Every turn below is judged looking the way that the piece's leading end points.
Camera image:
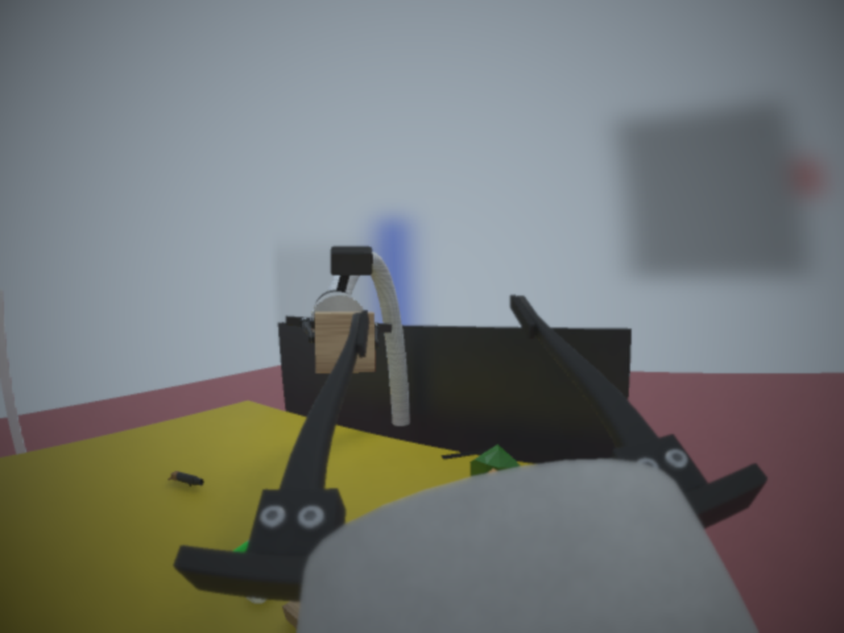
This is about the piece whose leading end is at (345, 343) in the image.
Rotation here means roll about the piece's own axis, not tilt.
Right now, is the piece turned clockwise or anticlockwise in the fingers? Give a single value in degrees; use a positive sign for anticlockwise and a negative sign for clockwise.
-5
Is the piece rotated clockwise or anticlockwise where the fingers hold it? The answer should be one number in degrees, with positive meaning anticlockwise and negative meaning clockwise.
-5
